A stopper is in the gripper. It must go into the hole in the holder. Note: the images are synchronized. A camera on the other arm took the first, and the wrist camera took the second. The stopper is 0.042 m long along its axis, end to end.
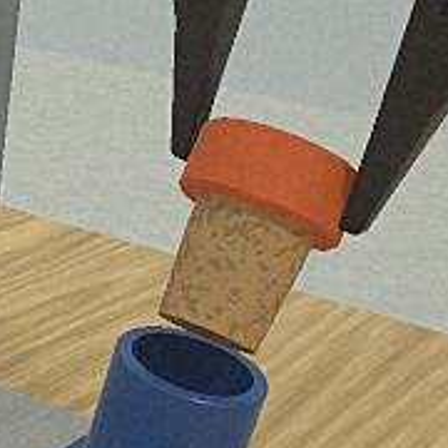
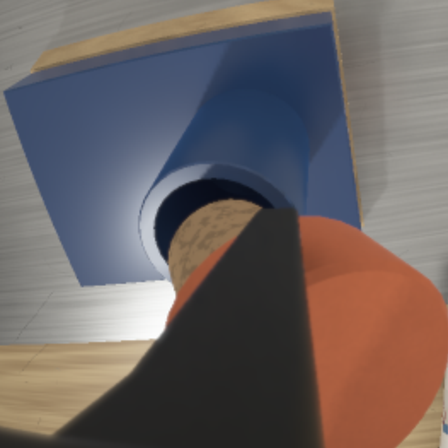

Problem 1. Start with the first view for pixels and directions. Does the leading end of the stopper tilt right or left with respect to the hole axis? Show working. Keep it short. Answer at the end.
Leading end at (206, 333)
30 mm back along its center line: (261, 205)
If it were straight, that would be at (249, 204)
The difference has a component of 11.6 px right
At about 4.9 px/mm, that's 11.6 / 4.9 = 2.4 mm
Its tail end leans asin(2.4 / 30) = 5° that way, so its leading end points left
So: left
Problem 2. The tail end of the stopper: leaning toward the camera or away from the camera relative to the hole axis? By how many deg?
away, 28°
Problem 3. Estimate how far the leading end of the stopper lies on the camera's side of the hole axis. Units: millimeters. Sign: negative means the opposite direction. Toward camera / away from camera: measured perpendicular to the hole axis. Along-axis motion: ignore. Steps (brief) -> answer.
The first view: leading end at (206, 333), hole at (192, 363)
The second view: leading end at (227, 256), hole at (219, 239)
Let g be the gap along the axis, d the offset away from the first view's camera, and s the offset to the right in the first view
s ≈ 0.7 mm
In the first view it looks 6.9 mm out along the axis: 0.91 g + 0.41 d = 6.9
In the second view it looks 2.7 mm out along the axis: 0.58 g - 0.59 d + 0.57 s = 2.7
Solving: g = 6.5 mm, d = 2.5 mm
So: -2.5
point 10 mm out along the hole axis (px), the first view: (206, 322)
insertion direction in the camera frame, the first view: [-0.22, 0.89, 0.40]
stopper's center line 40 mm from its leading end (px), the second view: (328, 387)
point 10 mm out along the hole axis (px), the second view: (210, 270)
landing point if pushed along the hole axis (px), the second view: (232, 237)
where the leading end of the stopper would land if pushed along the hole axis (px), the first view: (197, 359)
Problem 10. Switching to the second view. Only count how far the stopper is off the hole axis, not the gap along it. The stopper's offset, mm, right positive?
2.3 mm
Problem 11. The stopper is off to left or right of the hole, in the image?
Right
